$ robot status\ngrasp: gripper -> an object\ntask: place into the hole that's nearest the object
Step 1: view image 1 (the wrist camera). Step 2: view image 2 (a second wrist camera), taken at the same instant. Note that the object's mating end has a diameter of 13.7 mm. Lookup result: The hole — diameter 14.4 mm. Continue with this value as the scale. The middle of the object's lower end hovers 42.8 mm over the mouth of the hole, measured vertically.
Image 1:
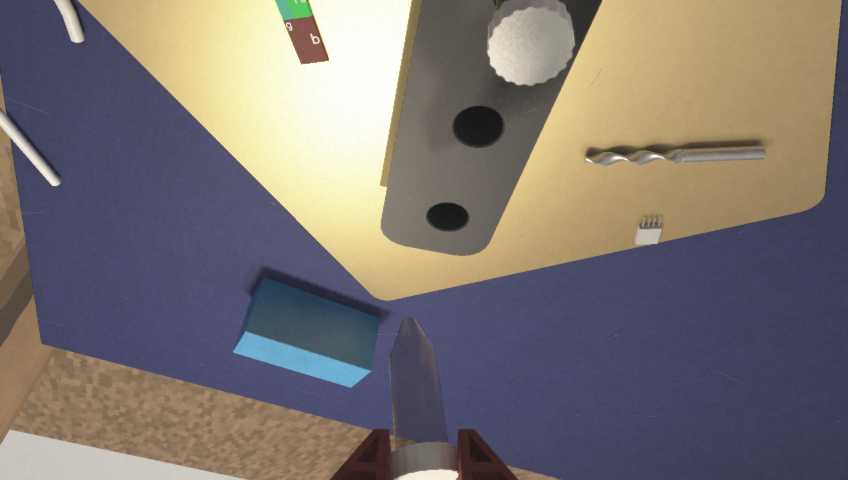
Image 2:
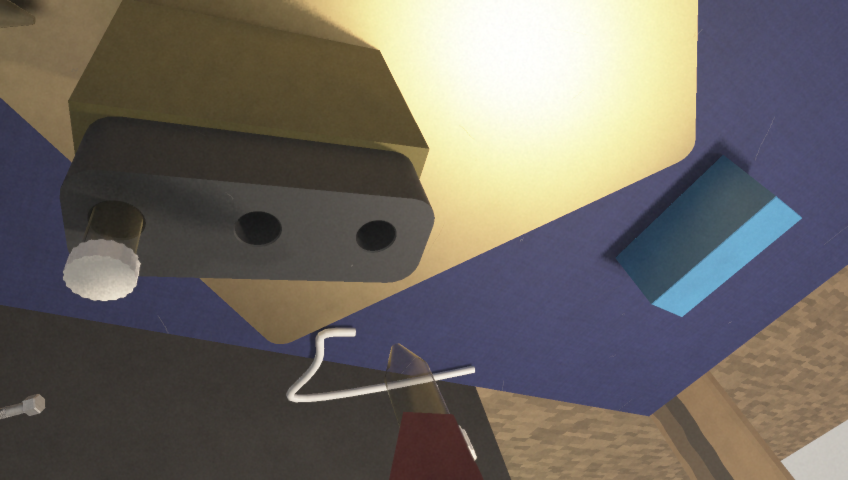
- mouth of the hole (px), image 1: [447, 217]
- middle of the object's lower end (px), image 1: [408, 319]
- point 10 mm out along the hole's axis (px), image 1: [446, 239]
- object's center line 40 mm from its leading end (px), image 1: [423, 459]
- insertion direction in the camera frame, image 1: [0.08, -0.77, 0.63]
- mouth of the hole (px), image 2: [375, 236]
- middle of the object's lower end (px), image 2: [396, 347]
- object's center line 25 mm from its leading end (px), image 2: [419, 407]
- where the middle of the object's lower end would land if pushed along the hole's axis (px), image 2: [371, 256]
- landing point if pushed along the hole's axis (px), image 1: [421, 213]
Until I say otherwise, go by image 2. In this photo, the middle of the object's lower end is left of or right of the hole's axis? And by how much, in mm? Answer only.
left, 3 mm
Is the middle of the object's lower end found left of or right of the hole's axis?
left
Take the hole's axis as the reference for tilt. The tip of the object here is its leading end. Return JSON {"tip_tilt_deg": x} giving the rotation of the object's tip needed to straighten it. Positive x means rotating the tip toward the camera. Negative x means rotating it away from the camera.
{"tip_tilt_deg": 10}
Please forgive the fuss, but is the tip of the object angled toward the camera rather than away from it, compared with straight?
No
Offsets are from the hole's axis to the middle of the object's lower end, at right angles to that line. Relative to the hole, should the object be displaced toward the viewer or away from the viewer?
Toward the viewer
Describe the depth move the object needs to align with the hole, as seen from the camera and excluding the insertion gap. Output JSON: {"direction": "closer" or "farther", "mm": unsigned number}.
{"direction": "closer", "mm": 9}
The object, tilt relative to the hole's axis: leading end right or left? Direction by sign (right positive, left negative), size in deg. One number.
-4
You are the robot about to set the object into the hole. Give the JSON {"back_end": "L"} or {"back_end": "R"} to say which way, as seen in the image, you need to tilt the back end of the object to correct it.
{"back_end": "L"}
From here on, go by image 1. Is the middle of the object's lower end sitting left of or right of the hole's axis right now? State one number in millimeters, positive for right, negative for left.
-9
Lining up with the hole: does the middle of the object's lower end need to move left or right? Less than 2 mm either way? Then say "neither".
right
